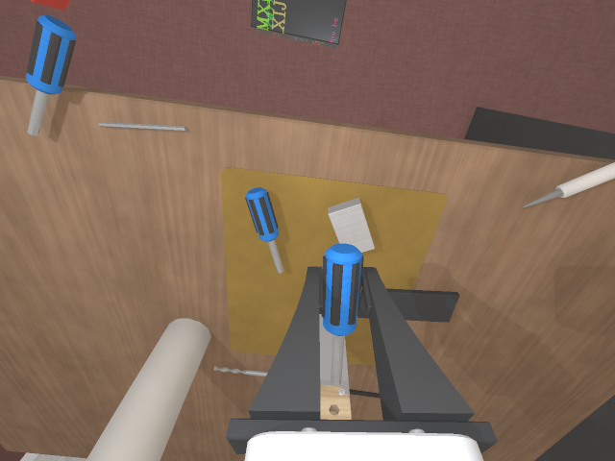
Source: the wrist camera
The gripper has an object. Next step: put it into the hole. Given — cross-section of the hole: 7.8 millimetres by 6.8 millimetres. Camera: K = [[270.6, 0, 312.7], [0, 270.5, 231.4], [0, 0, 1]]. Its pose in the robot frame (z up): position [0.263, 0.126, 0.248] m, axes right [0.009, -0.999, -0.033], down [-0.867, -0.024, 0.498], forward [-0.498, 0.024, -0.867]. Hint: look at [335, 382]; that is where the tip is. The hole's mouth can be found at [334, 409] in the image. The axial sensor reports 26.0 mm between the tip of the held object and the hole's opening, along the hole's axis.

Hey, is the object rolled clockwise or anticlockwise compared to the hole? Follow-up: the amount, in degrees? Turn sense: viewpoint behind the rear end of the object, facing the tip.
Anticlockwise, 1°
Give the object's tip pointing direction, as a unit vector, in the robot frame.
[-0.98, 0.00, 0.18]
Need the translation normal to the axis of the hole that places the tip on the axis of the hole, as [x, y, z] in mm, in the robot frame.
[0.0, 0.0, 3.9]
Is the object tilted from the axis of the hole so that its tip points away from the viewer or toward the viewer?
Toward
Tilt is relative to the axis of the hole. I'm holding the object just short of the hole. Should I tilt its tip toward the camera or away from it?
Away from the camera.
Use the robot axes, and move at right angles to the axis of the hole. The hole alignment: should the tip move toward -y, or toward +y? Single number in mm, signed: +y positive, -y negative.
0.0
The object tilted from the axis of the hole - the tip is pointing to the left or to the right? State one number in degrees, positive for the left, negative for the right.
-1
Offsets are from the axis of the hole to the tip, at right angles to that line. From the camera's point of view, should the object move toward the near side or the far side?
Toward the near side.
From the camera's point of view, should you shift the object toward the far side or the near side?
The near side
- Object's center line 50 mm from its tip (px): [339, 320]
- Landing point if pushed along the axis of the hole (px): [334, 404]
